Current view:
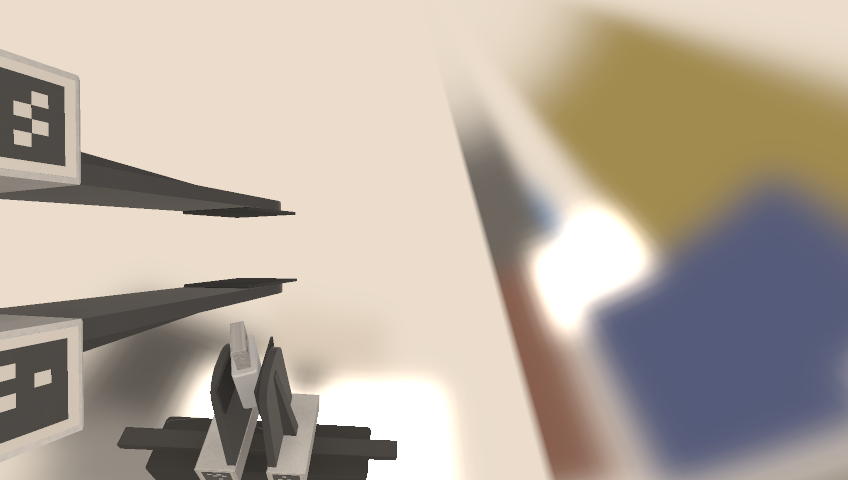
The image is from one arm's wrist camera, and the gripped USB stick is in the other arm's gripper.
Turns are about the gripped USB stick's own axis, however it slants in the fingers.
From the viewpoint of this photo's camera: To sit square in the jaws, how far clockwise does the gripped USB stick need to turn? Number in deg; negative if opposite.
20
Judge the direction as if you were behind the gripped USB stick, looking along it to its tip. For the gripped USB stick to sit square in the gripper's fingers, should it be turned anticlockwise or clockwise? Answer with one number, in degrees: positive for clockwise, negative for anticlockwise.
-20
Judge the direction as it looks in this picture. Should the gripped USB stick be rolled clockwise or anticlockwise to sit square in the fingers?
Clockwise
